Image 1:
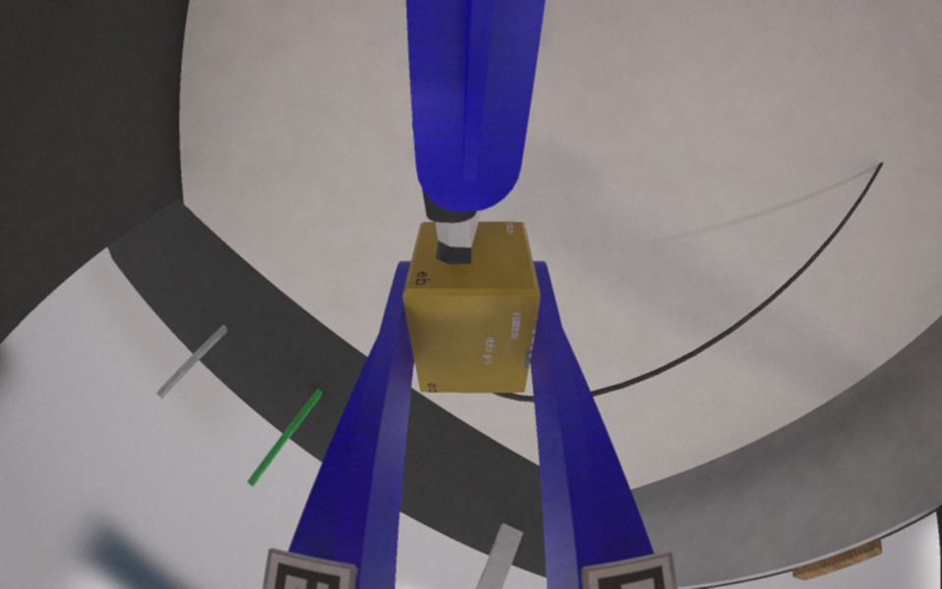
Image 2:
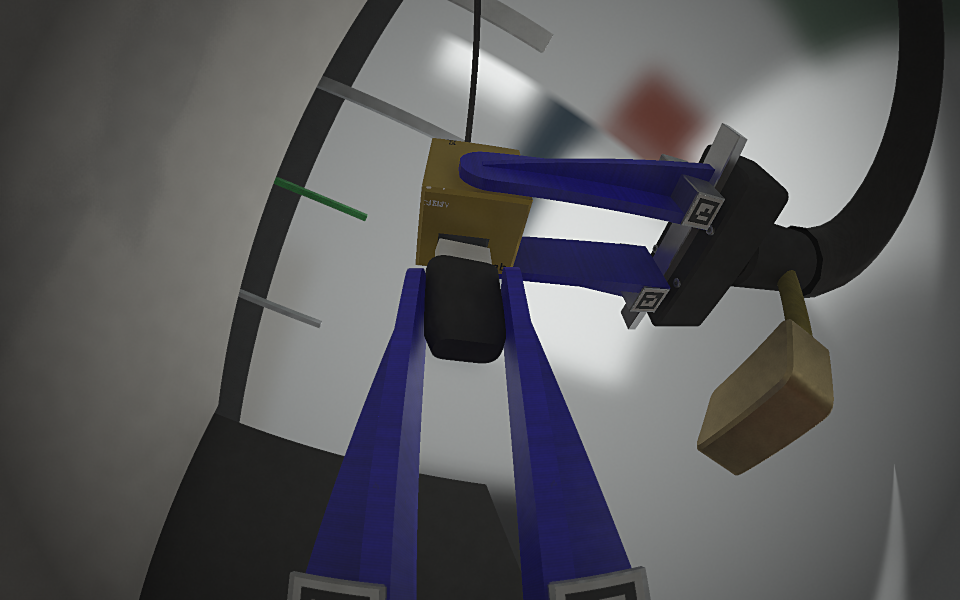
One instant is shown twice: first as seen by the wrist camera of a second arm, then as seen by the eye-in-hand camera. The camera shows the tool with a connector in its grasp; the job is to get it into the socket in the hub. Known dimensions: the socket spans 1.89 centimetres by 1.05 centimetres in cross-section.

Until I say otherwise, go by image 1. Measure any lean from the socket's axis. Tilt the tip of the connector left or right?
Left
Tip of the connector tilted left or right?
Right
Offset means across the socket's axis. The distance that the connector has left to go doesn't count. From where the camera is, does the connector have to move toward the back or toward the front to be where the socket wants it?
front
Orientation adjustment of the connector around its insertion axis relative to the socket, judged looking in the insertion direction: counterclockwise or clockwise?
counterclockwise
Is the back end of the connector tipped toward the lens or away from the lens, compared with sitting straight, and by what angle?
Toward the lens, 3°
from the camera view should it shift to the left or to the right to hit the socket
to the left
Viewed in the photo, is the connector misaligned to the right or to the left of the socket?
Right
